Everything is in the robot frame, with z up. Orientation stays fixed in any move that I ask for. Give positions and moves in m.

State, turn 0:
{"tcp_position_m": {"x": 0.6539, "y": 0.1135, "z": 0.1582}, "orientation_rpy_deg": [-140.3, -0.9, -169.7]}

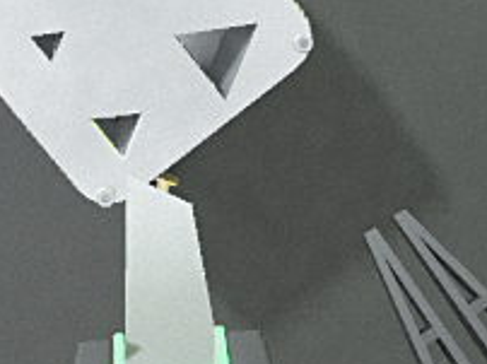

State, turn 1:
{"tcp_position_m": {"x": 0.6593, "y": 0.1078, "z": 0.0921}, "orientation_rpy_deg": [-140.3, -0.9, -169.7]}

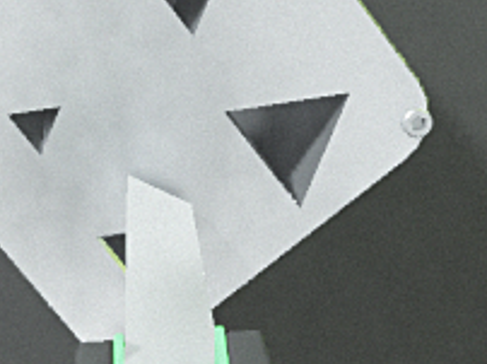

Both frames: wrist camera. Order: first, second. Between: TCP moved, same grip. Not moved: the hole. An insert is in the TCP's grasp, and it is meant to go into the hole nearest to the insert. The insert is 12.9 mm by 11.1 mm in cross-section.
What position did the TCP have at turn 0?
{"x": 0.6539, "y": 0.1135, "z": 0.1582}
